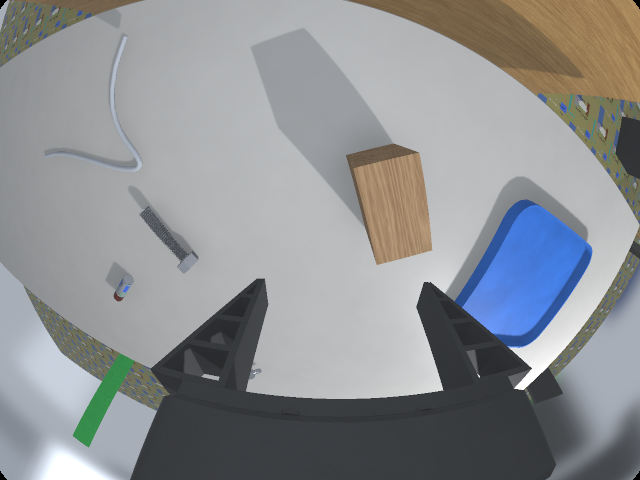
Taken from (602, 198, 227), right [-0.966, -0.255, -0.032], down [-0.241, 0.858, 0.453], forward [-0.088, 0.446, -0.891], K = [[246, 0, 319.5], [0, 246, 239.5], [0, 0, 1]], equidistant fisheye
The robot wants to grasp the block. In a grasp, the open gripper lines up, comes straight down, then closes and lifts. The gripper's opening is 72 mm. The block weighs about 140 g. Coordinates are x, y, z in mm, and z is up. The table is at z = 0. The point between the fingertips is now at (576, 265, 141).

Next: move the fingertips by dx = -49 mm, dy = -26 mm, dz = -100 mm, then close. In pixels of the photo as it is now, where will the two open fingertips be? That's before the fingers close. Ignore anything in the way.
(360, 199) and (442, 205)

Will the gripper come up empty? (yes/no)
yes
